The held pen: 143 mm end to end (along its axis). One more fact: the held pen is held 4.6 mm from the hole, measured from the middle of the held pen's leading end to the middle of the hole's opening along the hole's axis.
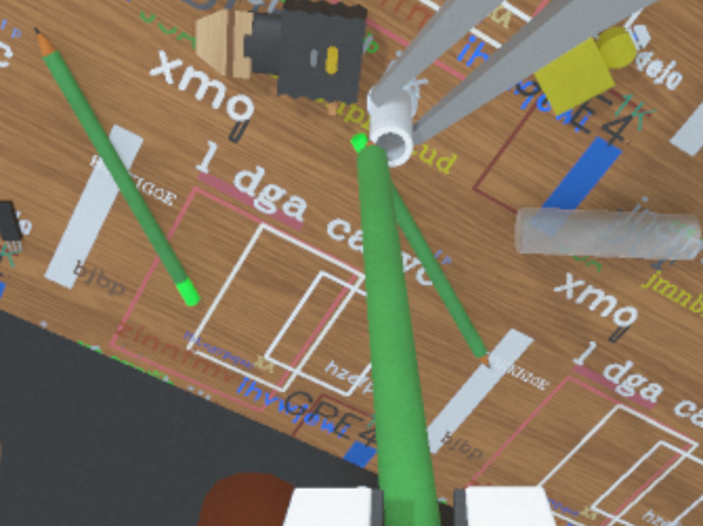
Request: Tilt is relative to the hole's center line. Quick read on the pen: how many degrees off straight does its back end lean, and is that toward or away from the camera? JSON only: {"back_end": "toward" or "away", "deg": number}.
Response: {"back_end": "toward", "deg": 2}

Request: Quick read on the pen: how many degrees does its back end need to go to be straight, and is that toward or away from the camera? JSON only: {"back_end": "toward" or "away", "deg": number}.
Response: {"back_end": "away", "deg": 2}

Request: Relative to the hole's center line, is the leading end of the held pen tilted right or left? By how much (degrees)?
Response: left, 4°

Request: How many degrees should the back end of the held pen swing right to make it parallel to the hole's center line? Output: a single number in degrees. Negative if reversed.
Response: -4

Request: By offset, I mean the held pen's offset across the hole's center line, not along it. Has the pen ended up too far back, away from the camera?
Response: No

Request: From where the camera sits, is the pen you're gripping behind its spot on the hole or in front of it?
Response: In front
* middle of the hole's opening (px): (390, 146)
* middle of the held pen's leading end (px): (370, 140)
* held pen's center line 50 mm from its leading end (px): (381, 241)
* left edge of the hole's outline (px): (374, 145)
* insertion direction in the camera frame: [0.02, -0.54, 0.84]
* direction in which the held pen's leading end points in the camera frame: [-0.06, -0.52, 0.85]
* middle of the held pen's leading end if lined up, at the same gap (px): (390, 154)
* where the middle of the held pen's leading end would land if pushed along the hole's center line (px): (370, 132)
